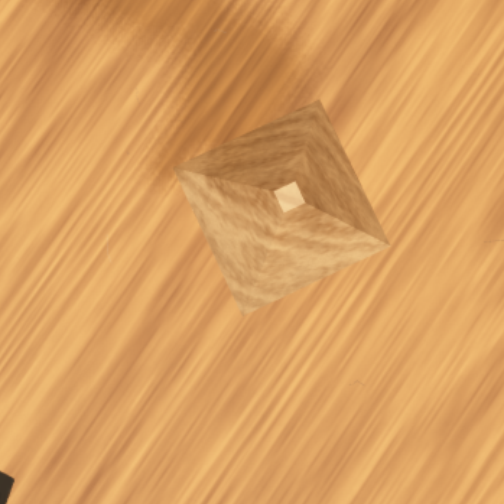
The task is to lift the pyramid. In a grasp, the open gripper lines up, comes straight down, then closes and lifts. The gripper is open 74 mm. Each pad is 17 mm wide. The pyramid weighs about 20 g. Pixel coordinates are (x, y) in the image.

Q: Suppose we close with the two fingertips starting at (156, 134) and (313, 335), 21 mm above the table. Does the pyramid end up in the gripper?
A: No
